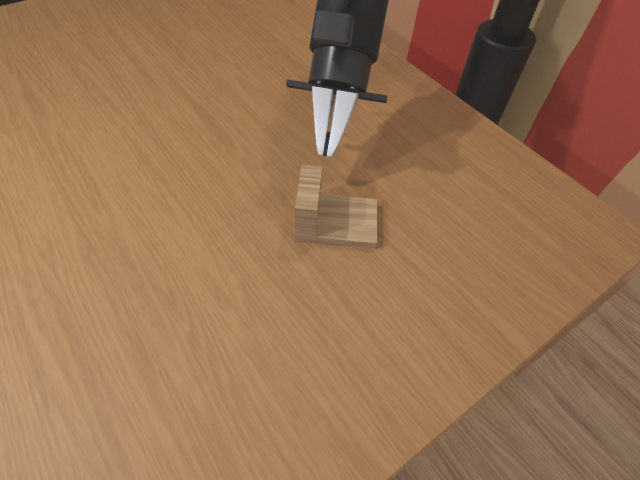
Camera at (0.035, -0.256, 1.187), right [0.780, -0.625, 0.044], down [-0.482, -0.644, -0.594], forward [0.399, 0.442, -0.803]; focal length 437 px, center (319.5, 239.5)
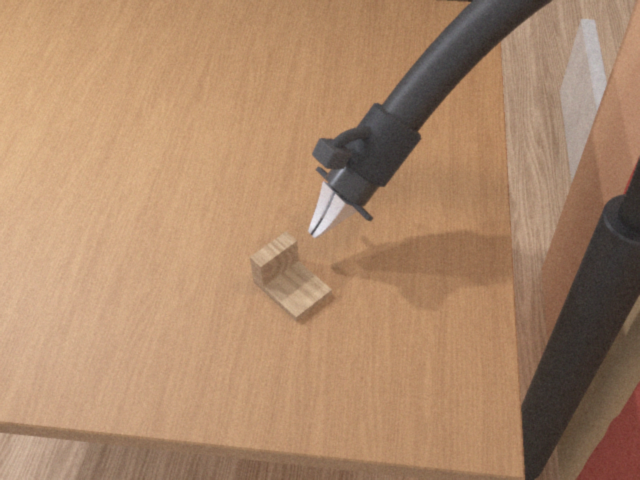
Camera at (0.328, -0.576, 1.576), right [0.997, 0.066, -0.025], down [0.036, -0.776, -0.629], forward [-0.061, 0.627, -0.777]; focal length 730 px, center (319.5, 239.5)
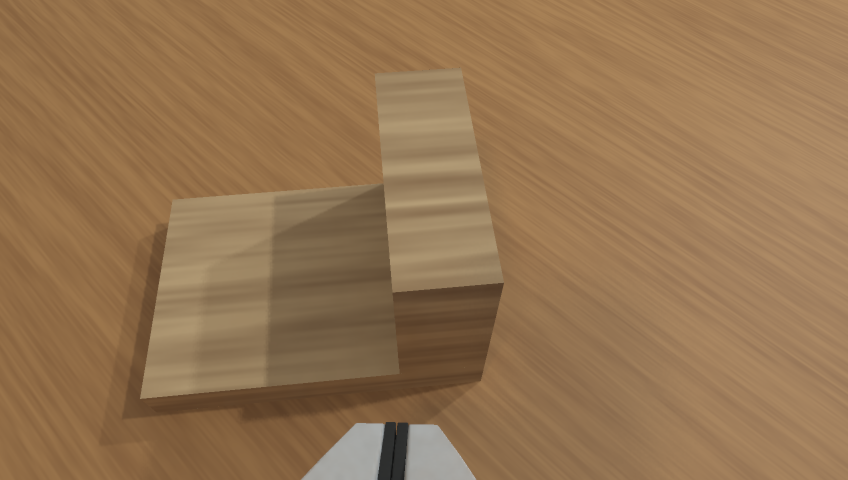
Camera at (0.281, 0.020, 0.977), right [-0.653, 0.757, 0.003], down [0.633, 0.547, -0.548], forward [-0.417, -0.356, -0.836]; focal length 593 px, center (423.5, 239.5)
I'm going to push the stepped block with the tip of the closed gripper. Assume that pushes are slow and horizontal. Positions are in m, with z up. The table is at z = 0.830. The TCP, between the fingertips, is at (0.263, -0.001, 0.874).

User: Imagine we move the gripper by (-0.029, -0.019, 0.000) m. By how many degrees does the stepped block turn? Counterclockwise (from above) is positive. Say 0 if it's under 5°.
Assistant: 8
